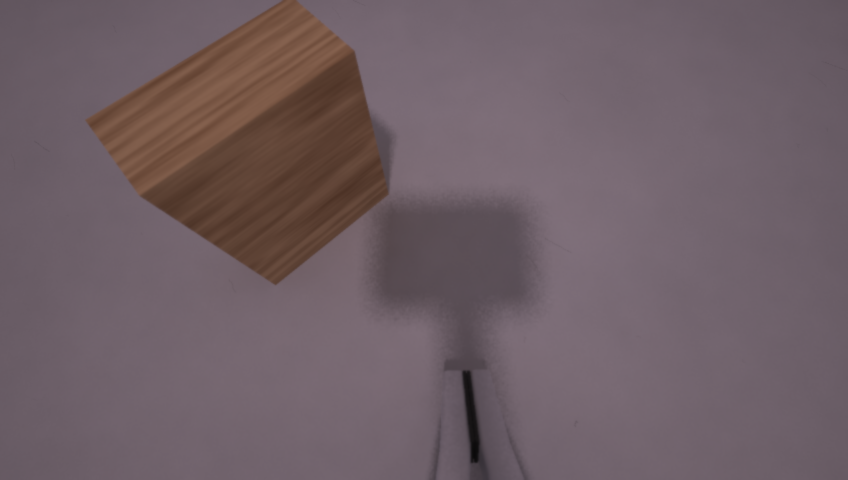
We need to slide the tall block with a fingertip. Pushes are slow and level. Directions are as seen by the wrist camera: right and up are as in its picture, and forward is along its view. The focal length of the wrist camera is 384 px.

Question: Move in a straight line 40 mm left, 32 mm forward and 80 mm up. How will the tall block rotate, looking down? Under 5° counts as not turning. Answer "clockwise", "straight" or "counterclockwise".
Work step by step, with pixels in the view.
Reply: The push goes from [465, 381] to [358, 157].
In the view, it goes mostly up.
The center of mass is at [281, 168]. Projected to the push's height, it's at [307, 205].
The push's line passes right of the center of mass.
Pushing up, right of the center of mass, turns it counterclockwise.
Answer: counterclockwise

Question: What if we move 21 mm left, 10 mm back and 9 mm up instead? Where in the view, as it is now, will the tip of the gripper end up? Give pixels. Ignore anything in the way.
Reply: [400, 363]
